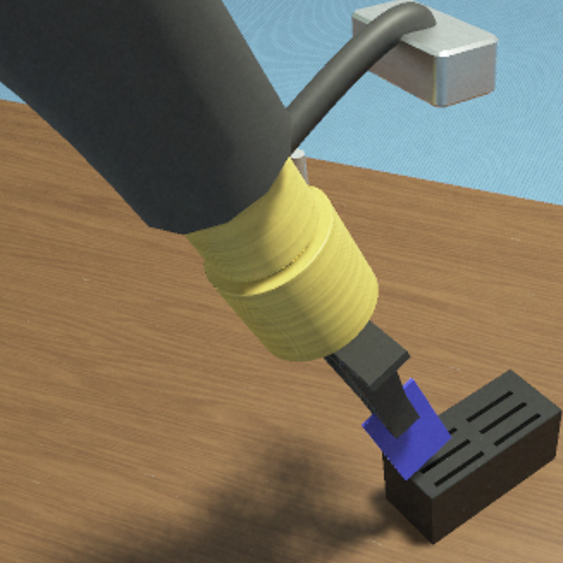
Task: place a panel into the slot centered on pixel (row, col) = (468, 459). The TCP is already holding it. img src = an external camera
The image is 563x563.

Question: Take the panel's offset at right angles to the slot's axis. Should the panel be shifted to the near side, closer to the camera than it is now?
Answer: No
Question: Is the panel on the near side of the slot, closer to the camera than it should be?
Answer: Yes
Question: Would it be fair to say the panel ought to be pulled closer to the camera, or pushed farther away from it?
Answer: pushed
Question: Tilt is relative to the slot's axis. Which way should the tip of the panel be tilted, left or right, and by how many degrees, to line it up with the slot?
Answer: Left, 19.0 degrees
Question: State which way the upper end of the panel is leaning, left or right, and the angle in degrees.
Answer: Left, 19.0 degrees
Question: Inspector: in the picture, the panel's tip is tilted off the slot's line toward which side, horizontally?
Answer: Right
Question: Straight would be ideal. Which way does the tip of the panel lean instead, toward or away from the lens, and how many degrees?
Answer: Away from the lens, 8.5°
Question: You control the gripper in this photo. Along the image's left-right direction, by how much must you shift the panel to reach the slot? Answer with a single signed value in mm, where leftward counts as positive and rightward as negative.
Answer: -19.8 mm
